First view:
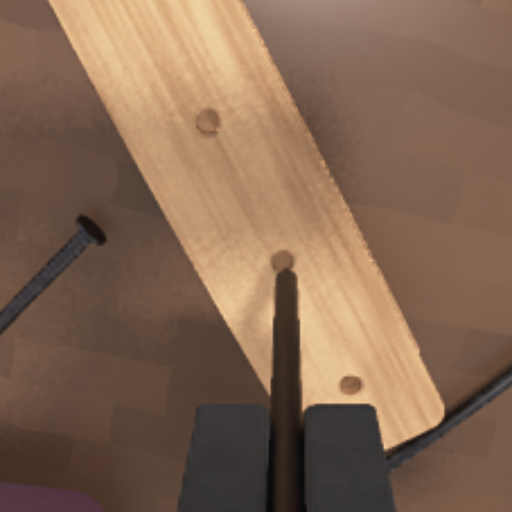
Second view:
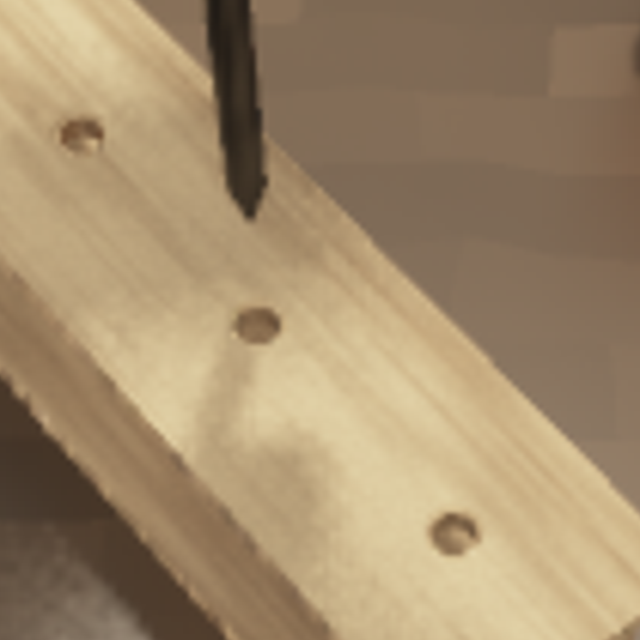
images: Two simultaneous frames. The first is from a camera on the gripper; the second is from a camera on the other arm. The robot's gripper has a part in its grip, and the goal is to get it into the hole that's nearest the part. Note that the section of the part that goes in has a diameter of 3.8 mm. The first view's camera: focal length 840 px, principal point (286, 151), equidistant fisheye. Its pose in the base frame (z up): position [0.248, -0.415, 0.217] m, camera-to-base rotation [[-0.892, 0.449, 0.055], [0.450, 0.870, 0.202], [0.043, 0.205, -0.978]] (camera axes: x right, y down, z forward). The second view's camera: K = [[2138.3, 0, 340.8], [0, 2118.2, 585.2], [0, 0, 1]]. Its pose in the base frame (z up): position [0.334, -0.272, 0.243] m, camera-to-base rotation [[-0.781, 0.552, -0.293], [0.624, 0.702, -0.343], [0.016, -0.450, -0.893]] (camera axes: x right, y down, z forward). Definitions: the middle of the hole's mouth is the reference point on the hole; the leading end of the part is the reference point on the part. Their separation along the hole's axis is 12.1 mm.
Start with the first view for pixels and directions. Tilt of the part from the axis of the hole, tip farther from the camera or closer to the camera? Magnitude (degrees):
0°

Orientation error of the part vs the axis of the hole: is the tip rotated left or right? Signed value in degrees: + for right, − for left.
2

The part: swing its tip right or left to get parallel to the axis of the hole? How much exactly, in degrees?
2° left

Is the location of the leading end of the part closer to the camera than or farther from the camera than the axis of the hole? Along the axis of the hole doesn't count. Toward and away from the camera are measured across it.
Closer

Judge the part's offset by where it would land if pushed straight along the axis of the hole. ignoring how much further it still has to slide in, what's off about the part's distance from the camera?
it's too close

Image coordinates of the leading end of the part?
(286, 268)

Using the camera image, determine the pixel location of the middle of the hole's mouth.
(282, 262)

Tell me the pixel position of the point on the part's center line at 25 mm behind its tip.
(286, 328)

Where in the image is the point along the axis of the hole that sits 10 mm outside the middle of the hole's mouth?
(285, 281)

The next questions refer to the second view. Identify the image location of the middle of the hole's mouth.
(258, 322)

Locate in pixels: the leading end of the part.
(250, 220)

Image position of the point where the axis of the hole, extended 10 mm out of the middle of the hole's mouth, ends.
(256, 262)

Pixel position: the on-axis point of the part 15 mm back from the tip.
(239, 117)

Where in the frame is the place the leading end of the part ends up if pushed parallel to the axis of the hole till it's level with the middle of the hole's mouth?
(253, 295)

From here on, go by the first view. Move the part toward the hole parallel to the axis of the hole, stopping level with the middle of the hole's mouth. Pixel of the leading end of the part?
(283, 246)
